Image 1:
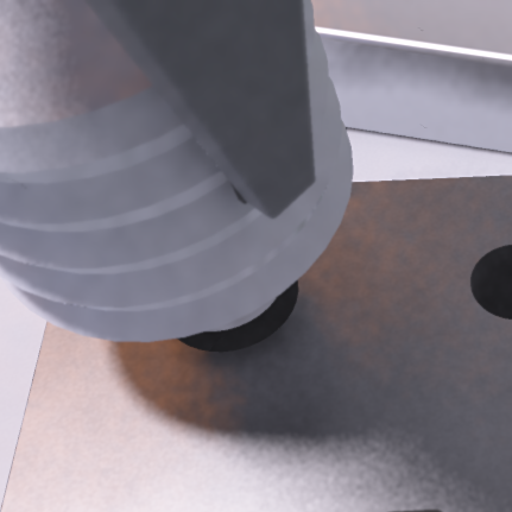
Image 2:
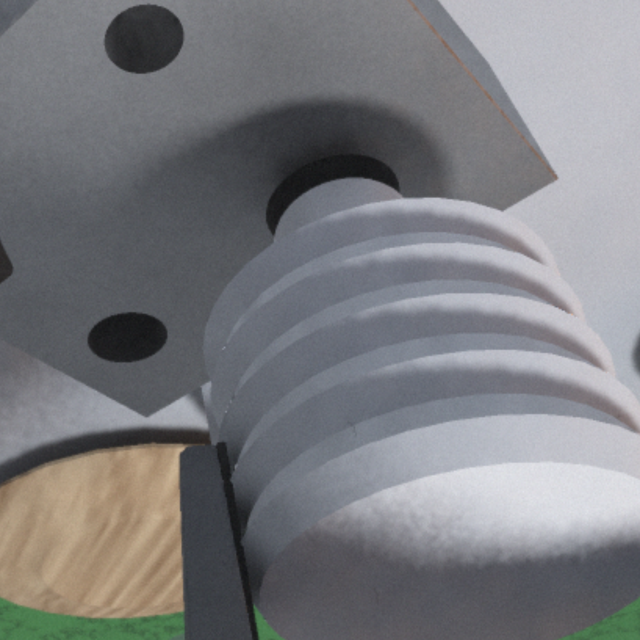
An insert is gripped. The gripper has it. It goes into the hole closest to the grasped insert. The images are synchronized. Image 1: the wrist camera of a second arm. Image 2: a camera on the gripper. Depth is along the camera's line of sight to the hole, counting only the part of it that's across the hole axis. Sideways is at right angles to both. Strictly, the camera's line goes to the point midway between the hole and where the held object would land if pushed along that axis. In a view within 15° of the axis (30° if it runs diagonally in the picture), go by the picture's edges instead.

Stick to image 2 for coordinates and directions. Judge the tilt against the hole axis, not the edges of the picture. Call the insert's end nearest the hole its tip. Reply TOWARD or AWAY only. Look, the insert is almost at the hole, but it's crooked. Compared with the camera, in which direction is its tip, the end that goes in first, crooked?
AWAY
